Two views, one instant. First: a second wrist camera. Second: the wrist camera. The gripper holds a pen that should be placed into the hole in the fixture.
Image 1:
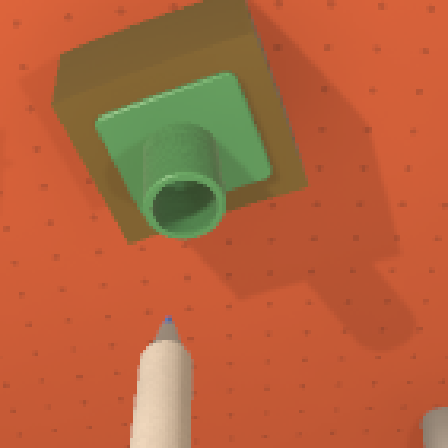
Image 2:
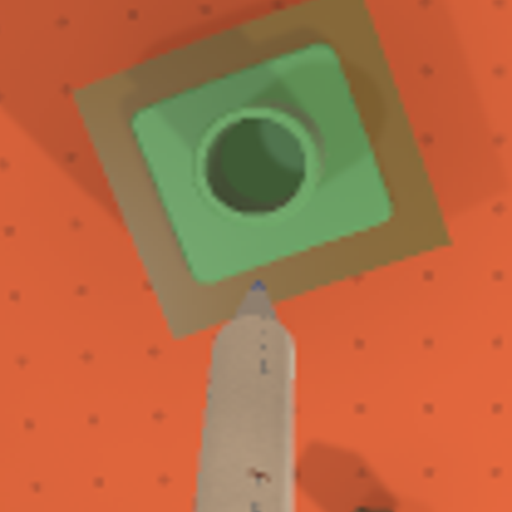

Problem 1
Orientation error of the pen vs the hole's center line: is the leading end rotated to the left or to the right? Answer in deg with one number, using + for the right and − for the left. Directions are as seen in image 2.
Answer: -3

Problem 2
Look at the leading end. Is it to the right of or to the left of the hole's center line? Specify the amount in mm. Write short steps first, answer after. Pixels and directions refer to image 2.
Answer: Leading end at (258,283), hole at (255,166)
Gap along the axis ≈ 56.3 mm
Pushed straight in, it lands at (289,229)
Its miss has a component of 32.8 px to the right
Scale that way ≈ 6.25 px/mm
Offset = 32.8 / 6.25 = 5.2 mm
So: 5.2 mm right

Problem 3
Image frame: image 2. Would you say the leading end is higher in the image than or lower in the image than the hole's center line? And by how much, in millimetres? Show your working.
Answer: Leading end at (258,283), hole at (255,166)
Gap along the axis ≈ 56.3 mm
Pushed straight in, it lands at (289,229)
Its miss has a component of 63.8 px toward the bottom of the picture
Scale that way ≈ 5.99 px/mm
Offset = 63.8 / 5.99 = 10.7 mm
So: 10.7 mm lower

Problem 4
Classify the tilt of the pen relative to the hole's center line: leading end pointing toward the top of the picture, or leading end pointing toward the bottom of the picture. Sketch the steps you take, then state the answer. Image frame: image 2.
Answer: Leading end at (258,283)
50 mm back along its center line: (244,502)
If it were straight, that would be at (207,372)
The difference has a component of 135.8 px toward the bottom of the picture
At about 10.57 px/mm, that's 135.8 / 10.57 = 12.8 mm
Its back end leans asin(12.8 / 50) = 15° that way, so its leading end points toward the top of the picture
So: Up
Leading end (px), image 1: (168,318)
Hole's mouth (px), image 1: (184,207)
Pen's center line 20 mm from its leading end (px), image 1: (165,366)
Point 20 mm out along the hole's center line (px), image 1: (188,253)
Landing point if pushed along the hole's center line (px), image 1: (161,172)

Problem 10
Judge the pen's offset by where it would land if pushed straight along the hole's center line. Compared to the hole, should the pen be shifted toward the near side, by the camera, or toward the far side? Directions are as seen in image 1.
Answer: Toward the far side, 10.8 mm.

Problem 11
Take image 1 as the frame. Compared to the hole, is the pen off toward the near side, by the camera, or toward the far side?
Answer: Toward the near side, 10.8 mm.

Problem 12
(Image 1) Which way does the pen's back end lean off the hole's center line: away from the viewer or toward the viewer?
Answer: Toward
